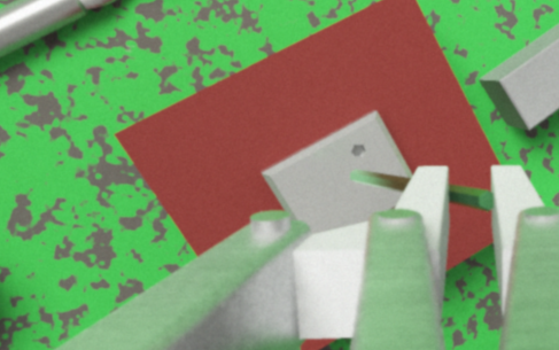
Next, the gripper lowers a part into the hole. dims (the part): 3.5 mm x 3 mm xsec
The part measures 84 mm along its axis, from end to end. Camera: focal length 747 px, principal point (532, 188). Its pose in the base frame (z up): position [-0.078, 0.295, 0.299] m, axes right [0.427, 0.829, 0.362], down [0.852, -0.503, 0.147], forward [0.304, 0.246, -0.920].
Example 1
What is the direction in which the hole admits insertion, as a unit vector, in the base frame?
[0.00, 0.00, -1.00]
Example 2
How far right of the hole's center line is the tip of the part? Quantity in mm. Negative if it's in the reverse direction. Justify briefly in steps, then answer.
Leading end at (355, 175), hole at (358, 151)
Gap along the axis ≈ 25.7 mm
Pushed straight in, it lands at (342, 164)
Its miss has a component of 16.3 px left
Scale that way ≈ 3.5 px/mm
Offset = 16.3 / 3.5 = 4.7 mm
Final answer: -4.7
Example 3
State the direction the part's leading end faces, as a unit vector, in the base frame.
[0.02, -0.13, -0.99]
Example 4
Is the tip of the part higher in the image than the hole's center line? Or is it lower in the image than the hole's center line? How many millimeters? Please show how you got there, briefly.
Leading end at (355, 175), hole at (358, 151)
Gap along the axis ≈ 25.7 mm
Pushed straight in, it lands at (342, 164)
Its miss has a component of 12.3 px down in the image
Scale that way ≈ 3.41 px/mm
Offset = 12.3 / 3.41 = 3.6 mm
Final answer: 3.6 mm lower
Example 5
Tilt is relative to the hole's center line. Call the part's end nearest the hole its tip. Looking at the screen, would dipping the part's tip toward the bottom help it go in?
No
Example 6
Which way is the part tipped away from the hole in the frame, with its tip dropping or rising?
dropping
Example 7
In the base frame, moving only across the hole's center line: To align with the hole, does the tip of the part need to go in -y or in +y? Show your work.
Move right ≈ 4.7 mm, along [0.46, 0.89, 0.00]
Move down in the image ≈ -3.6 mm, along [0.89, -0.46, 0.00]
y: 4.7 × 0.89 + -3.6 × -0.46 = 5.8 mm
Final answer: +y
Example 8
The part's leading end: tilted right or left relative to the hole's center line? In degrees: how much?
6° left
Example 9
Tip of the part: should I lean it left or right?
Right.
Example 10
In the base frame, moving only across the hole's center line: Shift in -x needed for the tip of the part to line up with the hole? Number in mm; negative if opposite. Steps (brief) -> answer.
Move right ≈ 4.7 mm, along [0.46, 0.89, 0.00]
Move down in the image ≈ -3.6 mm, along [0.89, -0.46, 0.00]
x: 4.7 × 0.46 + -3.6 × 0.89 = -1.0 mm
Final answer: 1.0
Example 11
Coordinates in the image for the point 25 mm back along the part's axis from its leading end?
(383, 181)
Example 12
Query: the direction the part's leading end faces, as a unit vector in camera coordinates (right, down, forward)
[-0.46, -0.06, 0.88]
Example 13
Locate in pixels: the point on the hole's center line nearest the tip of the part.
(373, 161)
